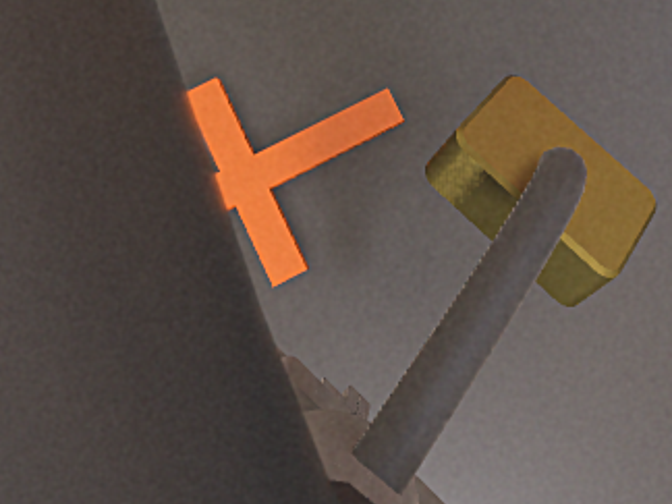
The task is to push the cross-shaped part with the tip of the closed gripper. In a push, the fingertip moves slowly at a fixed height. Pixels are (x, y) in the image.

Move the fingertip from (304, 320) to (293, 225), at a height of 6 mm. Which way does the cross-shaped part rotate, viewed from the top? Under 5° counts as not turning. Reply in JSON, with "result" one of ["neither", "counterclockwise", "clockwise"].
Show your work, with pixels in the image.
In the image, it goes mostly up.
The center of mass is at (246, 180).
The push's line passes right of the center of mass.
Pushing up, right of the center of mass, turns it counterclockwise.
Answer: {"result": "counterclockwise"}
